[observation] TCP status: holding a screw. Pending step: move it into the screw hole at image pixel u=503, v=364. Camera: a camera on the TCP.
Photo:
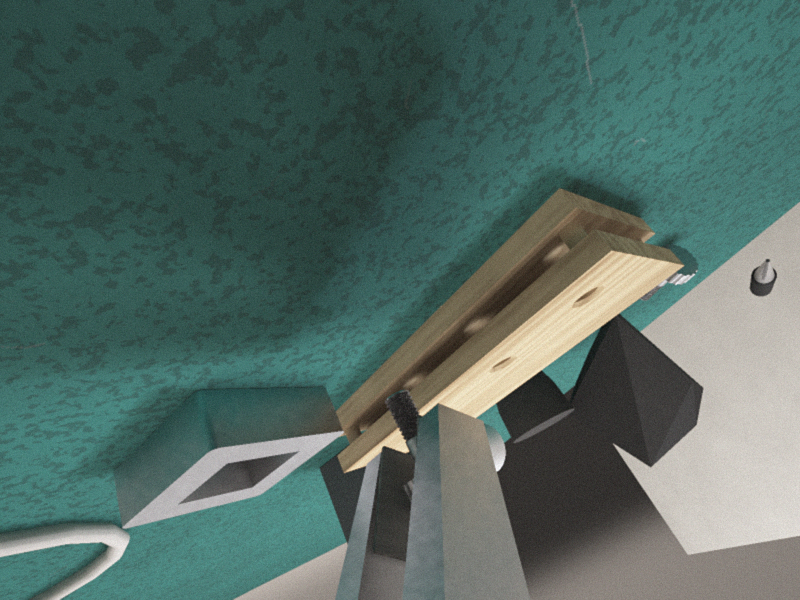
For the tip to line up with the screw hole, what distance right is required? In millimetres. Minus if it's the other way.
+26.8
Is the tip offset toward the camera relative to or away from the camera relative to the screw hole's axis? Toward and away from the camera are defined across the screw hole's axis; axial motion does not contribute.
Toward
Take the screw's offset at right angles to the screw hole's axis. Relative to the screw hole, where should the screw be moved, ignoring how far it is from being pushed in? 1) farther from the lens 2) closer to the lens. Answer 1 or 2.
1
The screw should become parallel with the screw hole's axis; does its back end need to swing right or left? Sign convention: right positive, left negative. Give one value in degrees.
-1
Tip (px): (396,395)
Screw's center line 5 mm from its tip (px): (406,415)
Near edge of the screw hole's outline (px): (502,361)
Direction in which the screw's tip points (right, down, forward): [-0.46, -0.80, 0.39]
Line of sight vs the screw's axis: 77°
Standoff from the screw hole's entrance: 1.4 mm
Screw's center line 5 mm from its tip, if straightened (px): (406,415)
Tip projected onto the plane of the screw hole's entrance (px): (393,390)
